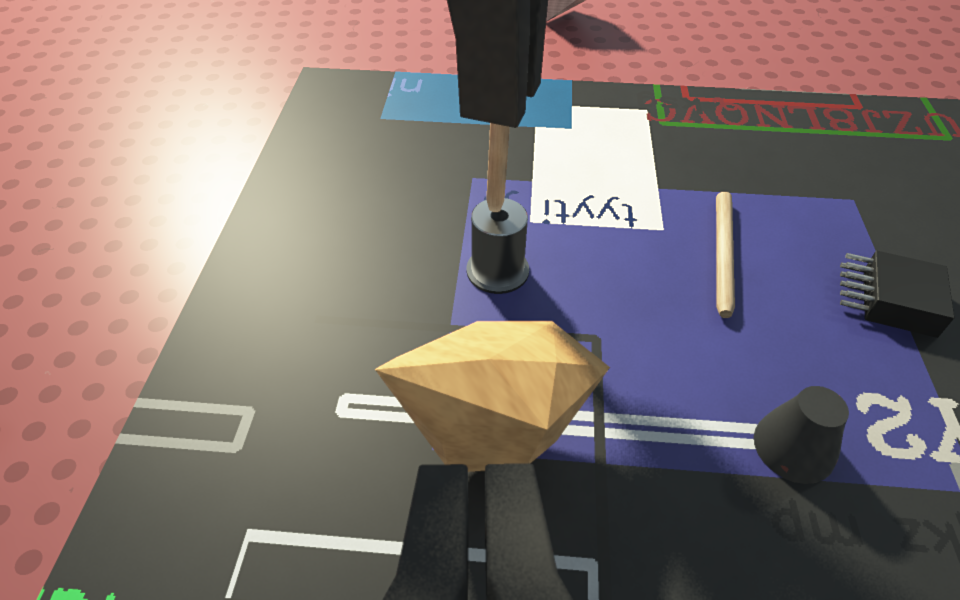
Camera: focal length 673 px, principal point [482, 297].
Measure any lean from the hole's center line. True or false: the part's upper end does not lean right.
false
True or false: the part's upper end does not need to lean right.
true
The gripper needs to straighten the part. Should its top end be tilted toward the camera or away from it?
toward
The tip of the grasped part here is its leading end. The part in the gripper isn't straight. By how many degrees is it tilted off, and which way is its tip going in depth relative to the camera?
5°, tip toward the camera
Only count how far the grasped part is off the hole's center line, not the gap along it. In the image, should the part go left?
No
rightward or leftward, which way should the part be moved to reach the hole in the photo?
rightward
